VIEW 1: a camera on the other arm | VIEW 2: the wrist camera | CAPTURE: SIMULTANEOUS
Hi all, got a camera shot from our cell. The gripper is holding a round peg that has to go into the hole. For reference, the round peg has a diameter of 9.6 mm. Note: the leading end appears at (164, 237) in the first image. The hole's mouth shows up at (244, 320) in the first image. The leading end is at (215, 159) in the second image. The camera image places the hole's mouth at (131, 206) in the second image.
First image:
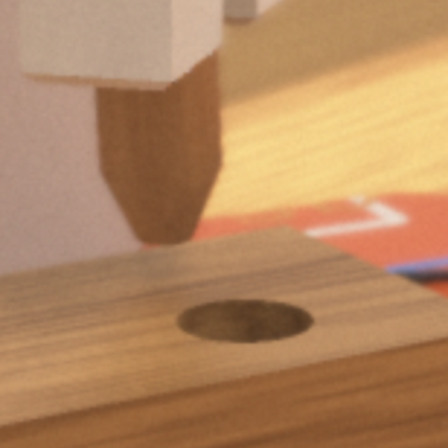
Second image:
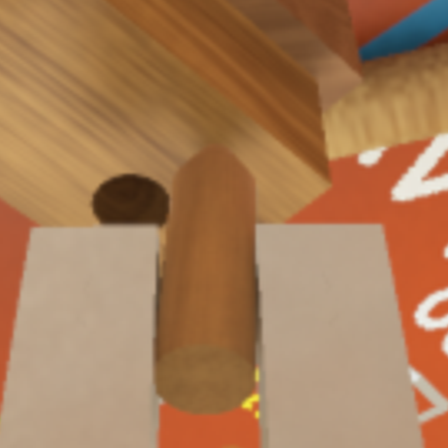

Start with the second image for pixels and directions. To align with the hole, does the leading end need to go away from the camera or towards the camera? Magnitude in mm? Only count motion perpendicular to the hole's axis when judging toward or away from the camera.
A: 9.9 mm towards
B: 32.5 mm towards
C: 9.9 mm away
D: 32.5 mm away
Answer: C

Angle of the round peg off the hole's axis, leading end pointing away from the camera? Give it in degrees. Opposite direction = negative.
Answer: 1

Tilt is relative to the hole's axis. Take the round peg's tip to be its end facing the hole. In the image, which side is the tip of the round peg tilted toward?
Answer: Right
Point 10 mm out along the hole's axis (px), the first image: (242, 189)
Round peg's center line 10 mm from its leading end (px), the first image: (158, 112)
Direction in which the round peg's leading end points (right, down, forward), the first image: [0.08, 0.96, 0.27]
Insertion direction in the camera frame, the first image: [0.05, 0.97, 0.25]
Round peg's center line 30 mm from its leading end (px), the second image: (205, 347)
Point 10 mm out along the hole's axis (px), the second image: (126, 260)
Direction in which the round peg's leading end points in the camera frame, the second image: [0.03, -0.68, 0.73]
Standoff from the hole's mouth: 2.7 mm
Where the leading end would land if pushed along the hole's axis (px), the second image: (215, 146)
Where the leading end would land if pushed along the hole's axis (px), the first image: (165, 269)

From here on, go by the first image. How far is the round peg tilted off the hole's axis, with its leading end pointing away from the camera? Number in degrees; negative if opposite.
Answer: 1
